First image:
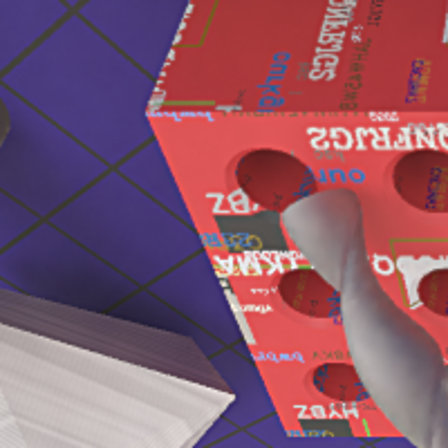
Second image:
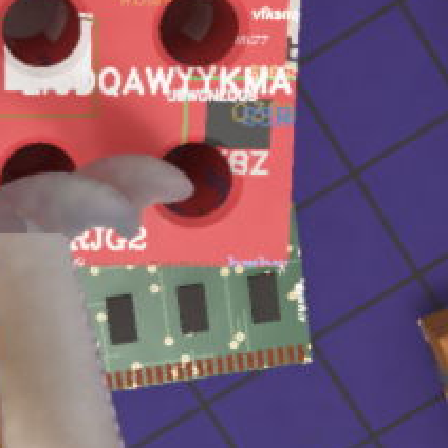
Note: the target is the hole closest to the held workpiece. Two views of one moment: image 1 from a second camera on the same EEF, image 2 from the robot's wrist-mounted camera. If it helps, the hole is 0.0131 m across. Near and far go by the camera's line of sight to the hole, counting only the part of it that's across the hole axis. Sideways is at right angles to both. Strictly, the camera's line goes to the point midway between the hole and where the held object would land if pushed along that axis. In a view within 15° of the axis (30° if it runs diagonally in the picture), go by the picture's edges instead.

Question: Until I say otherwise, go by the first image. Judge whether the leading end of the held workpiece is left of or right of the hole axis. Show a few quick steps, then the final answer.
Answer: Leading end at (318, 205), hole at (275, 187)
Gap along the axis ≈ 3.6 mm
Pushed straight in, it lands at (322, 191)
Its miss has a component of 46.1 px right
Scale that way ≈ 6.5 px/mm
Offset = 46.1 / 6.5 = 7.1 mm
Answer: right
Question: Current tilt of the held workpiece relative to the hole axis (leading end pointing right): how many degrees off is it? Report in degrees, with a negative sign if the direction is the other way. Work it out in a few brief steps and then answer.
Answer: Leading end at (318, 205)
30 mm back along its center line: (390, 344)
If it were straight, that would be at (285, 345)
The difference has a component of 102.0 px right
At about 6.97 px/mm, that's 102.0 / 6.97 = 14.6 mm
Its tail end leans asin(14.6 / 30) = 29° that way, so its leading end points left
Answer: -29
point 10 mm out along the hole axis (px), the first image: (263, 230)
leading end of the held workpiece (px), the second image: (154, 184)
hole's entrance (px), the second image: (195, 182)
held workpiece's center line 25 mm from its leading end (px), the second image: (107, 201)
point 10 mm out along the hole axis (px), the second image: (211, 199)
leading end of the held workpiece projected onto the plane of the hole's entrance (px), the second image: (150, 178)
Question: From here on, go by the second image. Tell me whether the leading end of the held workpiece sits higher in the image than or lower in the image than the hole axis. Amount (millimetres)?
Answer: 0.6 mm higher
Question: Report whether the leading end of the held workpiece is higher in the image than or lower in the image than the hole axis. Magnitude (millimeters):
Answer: 0.6 mm higher
